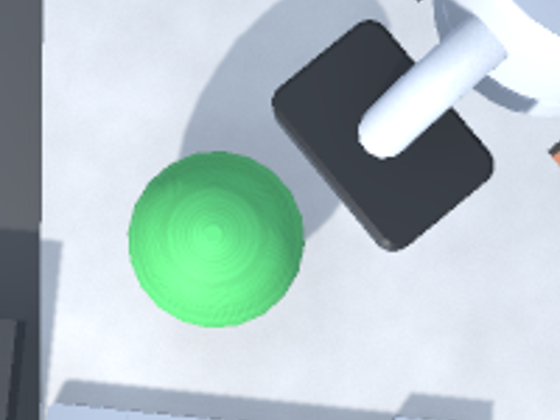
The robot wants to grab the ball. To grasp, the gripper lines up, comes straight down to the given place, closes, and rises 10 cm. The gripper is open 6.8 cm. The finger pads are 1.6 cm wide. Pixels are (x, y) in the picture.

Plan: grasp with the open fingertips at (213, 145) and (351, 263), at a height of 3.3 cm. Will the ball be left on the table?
Yes.
